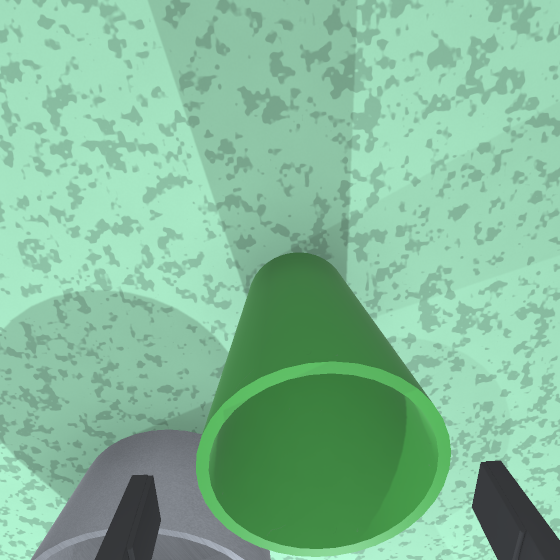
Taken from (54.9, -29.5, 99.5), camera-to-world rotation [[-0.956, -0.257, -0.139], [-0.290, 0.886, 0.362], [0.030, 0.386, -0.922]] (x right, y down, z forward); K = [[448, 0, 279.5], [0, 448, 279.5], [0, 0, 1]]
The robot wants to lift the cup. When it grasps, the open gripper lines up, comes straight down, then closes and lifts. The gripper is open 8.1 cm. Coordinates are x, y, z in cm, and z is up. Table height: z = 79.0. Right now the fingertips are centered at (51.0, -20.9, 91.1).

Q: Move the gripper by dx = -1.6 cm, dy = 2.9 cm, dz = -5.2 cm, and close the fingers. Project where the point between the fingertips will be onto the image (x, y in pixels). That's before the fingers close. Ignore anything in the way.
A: (317, 442)

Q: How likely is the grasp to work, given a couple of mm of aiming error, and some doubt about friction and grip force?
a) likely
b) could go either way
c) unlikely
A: c

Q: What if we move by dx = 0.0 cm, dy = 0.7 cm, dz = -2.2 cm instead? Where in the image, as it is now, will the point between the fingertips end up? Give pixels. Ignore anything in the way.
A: (302, 449)

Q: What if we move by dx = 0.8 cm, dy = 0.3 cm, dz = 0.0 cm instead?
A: (284, 494)

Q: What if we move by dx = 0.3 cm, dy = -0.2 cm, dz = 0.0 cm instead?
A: (310, 484)

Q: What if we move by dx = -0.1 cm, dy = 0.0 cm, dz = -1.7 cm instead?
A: (314, 444)

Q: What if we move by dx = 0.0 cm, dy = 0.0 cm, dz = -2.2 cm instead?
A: (309, 430)

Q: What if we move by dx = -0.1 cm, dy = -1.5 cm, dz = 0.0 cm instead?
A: (340, 448)
